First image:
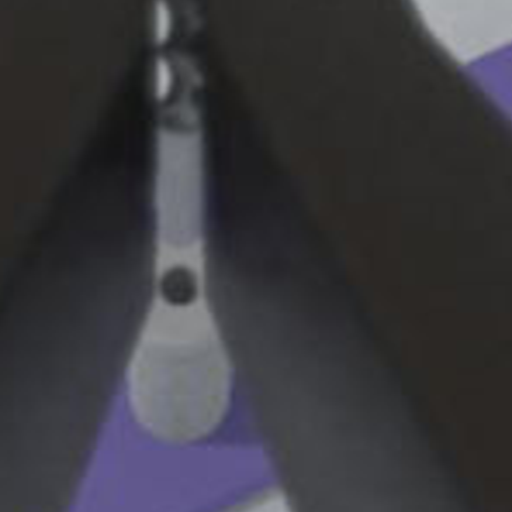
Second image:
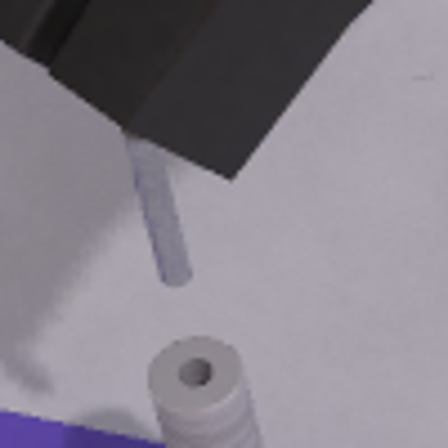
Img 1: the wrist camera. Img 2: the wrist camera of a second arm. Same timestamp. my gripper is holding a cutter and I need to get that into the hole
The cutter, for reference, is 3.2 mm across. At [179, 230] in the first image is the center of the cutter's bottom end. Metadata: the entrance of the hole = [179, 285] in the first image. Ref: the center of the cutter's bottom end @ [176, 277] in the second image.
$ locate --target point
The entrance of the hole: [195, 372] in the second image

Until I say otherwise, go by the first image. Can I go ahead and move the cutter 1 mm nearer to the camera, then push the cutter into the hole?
No. That move goes the wrong way. Shift the cutter 1 mm further from the camera. Then guide it straight in.
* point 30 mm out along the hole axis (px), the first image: [179, 141]
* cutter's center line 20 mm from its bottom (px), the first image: [179, 123]
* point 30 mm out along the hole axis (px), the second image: [144, 178]
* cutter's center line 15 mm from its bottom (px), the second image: [150, 175]
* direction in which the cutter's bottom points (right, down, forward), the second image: [0.02, 0.49, 0.87]
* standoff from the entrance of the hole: 15 mm
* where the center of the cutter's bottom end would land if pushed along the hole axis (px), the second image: [200, 368]
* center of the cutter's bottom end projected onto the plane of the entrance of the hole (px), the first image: [179, 293]
